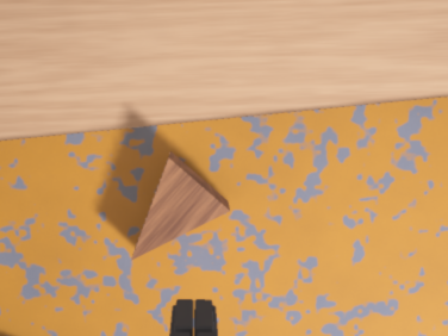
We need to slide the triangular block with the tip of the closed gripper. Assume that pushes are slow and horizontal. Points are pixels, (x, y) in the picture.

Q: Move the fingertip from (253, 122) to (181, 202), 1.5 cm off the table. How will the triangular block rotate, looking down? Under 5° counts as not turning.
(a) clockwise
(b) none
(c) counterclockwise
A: b
